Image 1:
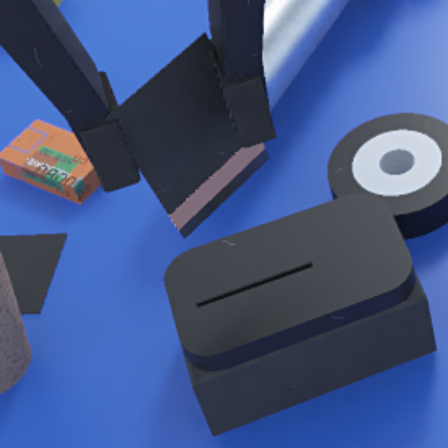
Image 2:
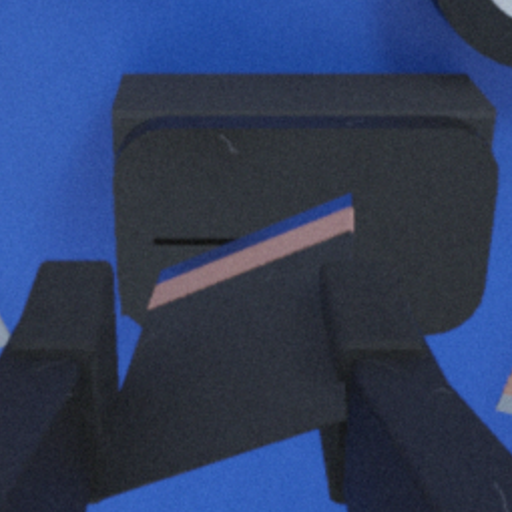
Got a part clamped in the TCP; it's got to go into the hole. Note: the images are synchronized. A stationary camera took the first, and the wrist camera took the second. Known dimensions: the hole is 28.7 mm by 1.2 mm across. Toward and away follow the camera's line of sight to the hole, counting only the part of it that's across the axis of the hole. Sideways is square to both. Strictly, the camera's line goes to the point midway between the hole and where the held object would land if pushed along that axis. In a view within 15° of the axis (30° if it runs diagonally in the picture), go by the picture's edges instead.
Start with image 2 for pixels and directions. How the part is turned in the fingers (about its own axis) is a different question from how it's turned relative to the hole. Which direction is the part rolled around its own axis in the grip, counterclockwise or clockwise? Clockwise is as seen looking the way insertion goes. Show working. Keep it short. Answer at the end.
Across its tip, its midline runs from (165, 271) to (349, 196)
Square in the fingers, that would run from (152, 229) to (358, 241)
So it's rolled about 28° counterclockwise
Answer: Counterclockwise

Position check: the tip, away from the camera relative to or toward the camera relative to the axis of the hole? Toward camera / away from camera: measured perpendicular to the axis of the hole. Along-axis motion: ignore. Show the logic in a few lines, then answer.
Image 2: tip at (254, 235), hole at (247, 242)
Image 1: tip at (227, 197), hole at (254, 284)
Let g be the gap along the axis, d the offset away from image 2's camera, and s the offset to the right in image 2
s ≈ 1.1 mm
In image 2 it looks -1.0 mm out along the axis: 0.41 g + 0.91 d - 0.01 s = -1.0
In image 1 it looks 22.0 mm out along the axis: 0.65 g - 0.75 d + 0.06 s = 22.0
Solving: g = 21.4 mm, d = -10.7 mm
Answer: Toward

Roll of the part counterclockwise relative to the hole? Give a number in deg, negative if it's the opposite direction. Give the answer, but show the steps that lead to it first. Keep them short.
Across its tip, its midline runs from (165, 271) to (349, 196)
Matched to the hole, that would run from (152, 229) to (358, 241)
So it's rolled about 28° counterclockwise
Answer: 28

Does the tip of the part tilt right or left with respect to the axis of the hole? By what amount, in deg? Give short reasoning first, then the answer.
Tip at (254, 235)
30 mm back along its center line: (227, 364)
If it were straight, that would be at (263, 348)
The difference has a component of 37.5 px left
At about 9.4 px/mm, that's 37.5 / 9.4 = 4.0 mm
Its rear end leans asin(4.0 / 30) = 8° that way, so its tip points right
Answer: Right, 8°

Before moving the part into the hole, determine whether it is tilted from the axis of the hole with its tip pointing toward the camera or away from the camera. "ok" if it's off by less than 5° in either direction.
ok

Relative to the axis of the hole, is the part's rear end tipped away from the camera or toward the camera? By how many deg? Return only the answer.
Away, 4°
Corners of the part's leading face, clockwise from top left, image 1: (184, 236), (266, 157), (268, 159), (186, 237)
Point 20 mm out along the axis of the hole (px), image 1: (237, 231)
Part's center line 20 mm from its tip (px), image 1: (198, 147)
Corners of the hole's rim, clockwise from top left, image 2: (154, 239), (339, 239), (339, 246), (154, 246)
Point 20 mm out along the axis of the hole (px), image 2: (250, 302)
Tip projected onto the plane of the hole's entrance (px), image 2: (249, 178)
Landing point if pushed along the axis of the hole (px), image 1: (245, 253)
